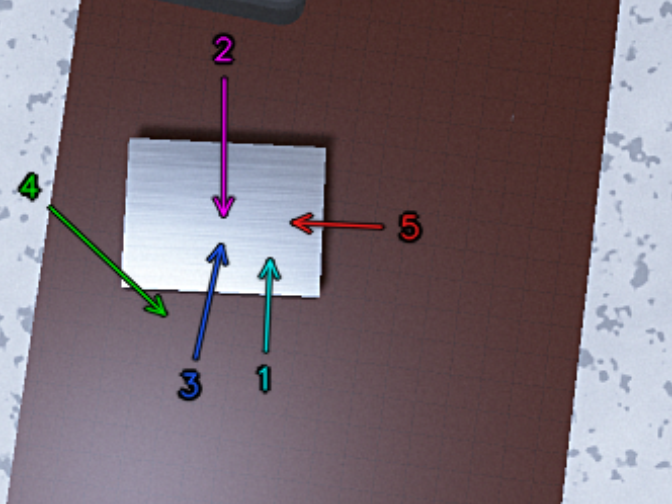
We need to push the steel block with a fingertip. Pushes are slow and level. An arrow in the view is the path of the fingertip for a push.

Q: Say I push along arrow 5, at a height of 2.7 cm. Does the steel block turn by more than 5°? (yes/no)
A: no
